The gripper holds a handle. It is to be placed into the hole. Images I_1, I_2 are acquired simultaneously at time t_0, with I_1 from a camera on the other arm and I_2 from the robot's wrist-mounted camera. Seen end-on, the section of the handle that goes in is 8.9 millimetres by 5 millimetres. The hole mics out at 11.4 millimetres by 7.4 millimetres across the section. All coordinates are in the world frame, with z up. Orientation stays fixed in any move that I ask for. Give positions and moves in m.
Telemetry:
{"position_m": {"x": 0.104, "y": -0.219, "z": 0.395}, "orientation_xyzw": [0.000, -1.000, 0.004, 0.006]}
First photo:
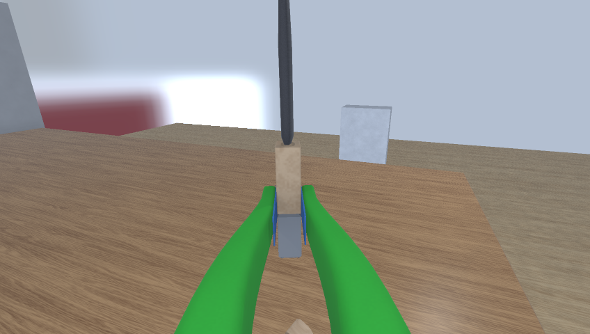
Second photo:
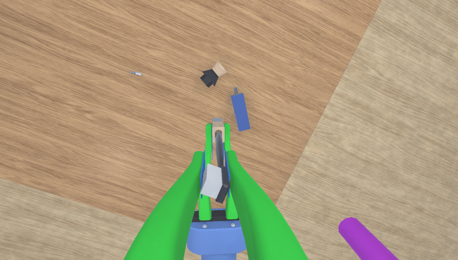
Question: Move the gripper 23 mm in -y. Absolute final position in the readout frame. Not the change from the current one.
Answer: {"x": 0.104, "y": -0.242, "z": 0.395}

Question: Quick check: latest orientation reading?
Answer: [0.000, -1.000, 0.004, 0.006]
